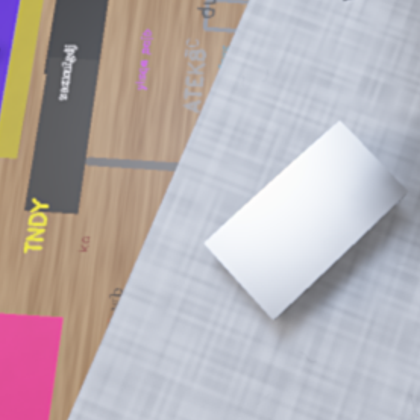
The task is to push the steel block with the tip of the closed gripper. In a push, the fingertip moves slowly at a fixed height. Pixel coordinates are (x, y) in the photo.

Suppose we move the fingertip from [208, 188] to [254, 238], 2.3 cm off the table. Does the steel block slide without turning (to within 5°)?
No
